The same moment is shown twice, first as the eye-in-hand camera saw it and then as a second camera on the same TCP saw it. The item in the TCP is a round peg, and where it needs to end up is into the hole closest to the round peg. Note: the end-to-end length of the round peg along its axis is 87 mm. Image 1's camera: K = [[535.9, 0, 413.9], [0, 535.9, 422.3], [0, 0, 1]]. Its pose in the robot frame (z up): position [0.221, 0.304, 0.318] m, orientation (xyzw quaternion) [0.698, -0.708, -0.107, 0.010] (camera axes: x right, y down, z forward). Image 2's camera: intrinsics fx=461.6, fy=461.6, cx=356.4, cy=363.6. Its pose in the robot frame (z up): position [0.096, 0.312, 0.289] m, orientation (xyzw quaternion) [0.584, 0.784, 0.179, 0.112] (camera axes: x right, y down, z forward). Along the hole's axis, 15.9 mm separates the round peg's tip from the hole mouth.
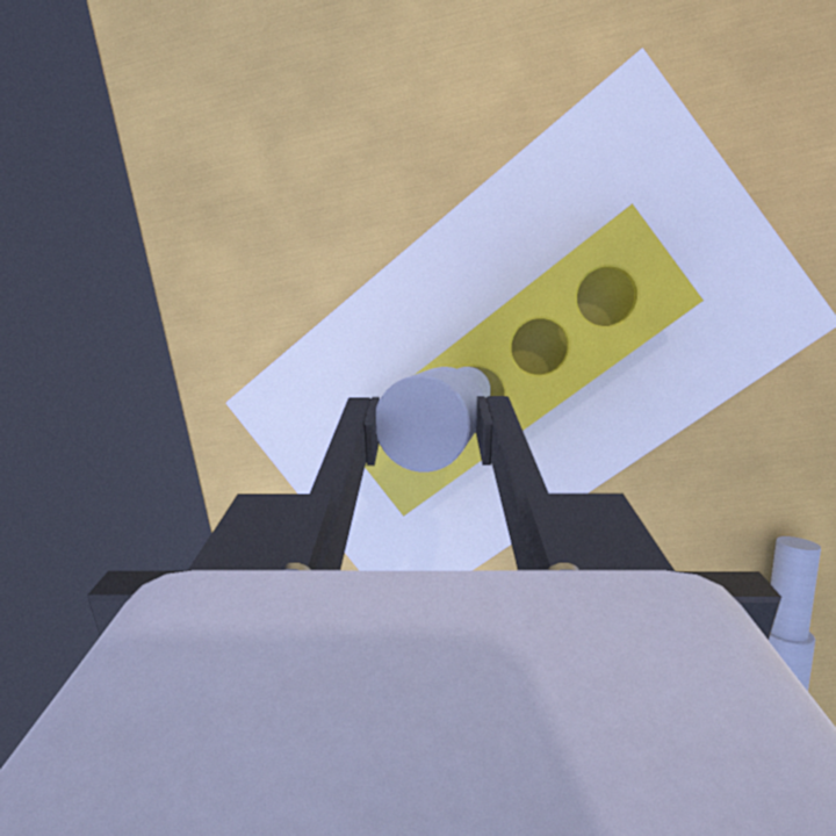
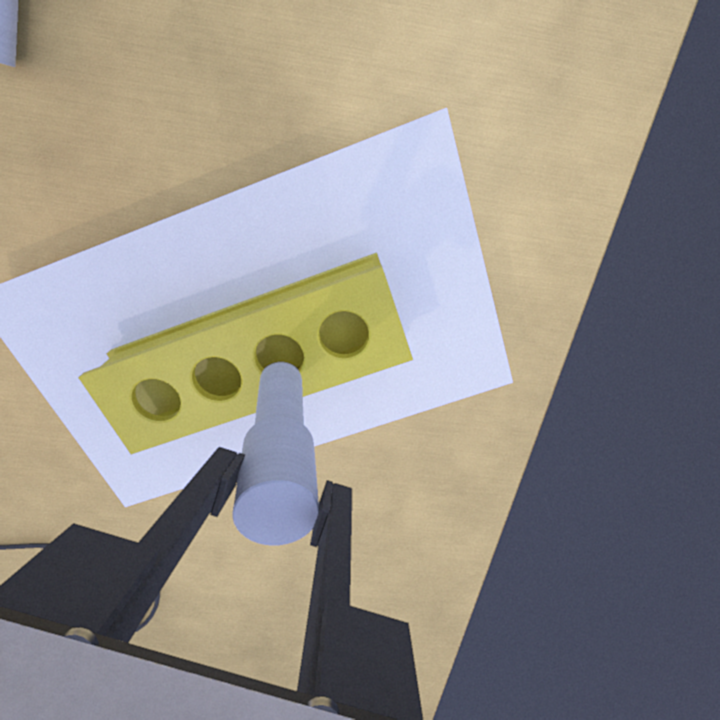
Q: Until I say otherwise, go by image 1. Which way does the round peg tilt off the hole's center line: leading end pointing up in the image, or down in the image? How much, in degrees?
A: 0 degrees

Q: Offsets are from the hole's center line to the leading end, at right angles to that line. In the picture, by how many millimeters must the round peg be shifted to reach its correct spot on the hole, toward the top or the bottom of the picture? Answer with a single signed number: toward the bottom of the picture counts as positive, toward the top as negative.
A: +3.7 mm

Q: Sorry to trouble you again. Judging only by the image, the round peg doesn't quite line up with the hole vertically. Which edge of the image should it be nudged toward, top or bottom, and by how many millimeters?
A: Bottom, 3.7 mm

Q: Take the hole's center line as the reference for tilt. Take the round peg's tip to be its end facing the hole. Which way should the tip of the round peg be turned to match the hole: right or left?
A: Left

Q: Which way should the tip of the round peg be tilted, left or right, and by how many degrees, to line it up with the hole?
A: Left, 6 degrees
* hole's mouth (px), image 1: (476, 394)
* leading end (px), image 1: (467, 390)
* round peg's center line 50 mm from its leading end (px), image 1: (445, 406)
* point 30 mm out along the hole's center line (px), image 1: (475, 403)
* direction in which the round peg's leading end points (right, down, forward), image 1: [0.24, -0.16, 0.96]
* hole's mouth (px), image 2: (279, 358)
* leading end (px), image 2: (281, 381)
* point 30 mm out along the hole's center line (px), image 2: (270, 385)
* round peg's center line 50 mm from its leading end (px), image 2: (278, 443)
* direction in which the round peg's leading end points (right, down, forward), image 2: [-0.13, -0.44, 0.89]
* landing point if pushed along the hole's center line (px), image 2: (284, 366)
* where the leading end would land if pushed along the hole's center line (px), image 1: (468, 386)
